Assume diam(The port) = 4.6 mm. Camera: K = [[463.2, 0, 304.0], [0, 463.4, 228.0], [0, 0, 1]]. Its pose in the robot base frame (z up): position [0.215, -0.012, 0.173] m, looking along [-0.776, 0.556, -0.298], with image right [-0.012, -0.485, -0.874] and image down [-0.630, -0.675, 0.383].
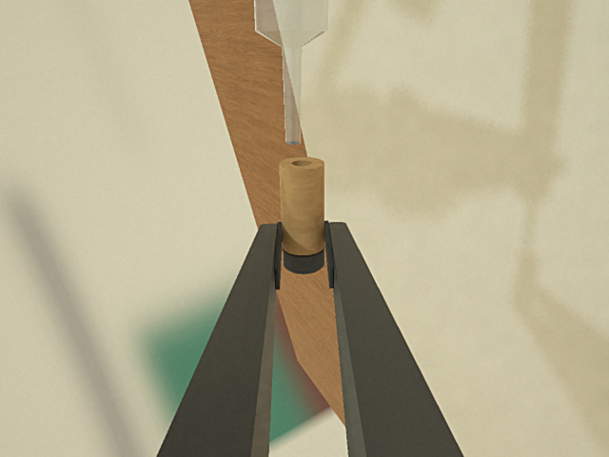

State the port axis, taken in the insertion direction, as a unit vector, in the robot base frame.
[-0.89, -0.40, 0.21]
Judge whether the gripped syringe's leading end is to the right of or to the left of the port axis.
Left
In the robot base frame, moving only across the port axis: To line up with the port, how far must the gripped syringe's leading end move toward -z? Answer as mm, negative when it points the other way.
+2
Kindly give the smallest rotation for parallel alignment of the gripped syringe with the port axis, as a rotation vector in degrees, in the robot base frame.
[0, -2, -1]
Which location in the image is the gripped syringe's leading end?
(293, 142)
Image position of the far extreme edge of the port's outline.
(301, 160)
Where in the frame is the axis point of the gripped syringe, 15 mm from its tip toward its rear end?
(292, 70)
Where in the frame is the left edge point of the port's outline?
(291, 163)
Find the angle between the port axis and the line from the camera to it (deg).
73.8
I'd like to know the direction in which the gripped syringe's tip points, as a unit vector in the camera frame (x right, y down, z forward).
[0.00, 0.92, 0.38]
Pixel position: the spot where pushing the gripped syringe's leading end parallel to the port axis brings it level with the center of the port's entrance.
(293, 163)
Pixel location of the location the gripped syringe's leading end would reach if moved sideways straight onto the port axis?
(301, 142)
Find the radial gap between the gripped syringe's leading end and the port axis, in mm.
2
